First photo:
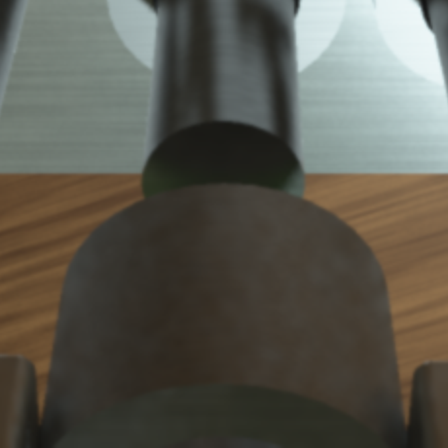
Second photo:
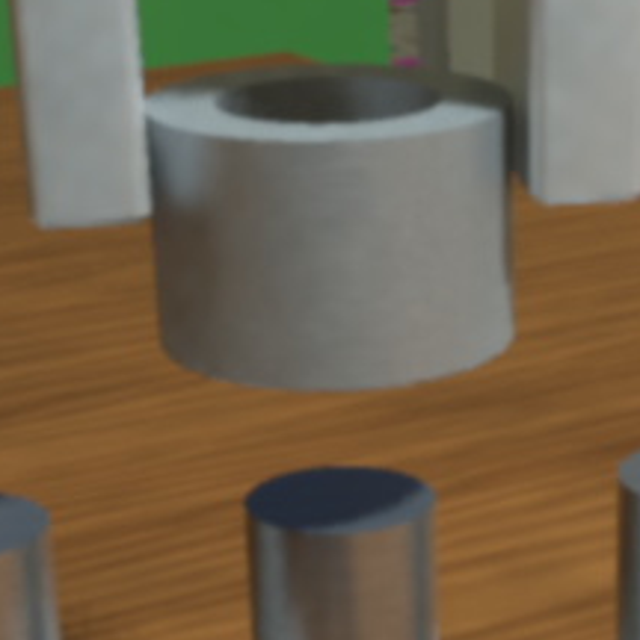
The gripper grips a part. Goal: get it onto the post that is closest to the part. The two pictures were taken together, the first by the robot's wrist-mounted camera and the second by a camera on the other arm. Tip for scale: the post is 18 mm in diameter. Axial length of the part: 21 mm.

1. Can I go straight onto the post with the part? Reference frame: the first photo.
Yes. It's lined up and straight, so slide it straight on.
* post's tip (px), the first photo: [223, 184]
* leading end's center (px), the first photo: [224, 305]
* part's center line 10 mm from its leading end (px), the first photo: [223, 395]
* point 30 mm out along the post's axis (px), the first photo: [218, 435]
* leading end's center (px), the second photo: [337, 336]
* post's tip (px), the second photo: [339, 498]
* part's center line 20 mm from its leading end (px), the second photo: [328, 115]
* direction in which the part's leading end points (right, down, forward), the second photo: [0.01, 0.89, 0.45]
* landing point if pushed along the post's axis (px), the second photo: [343, 499]
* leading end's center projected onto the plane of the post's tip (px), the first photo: [226, 185]
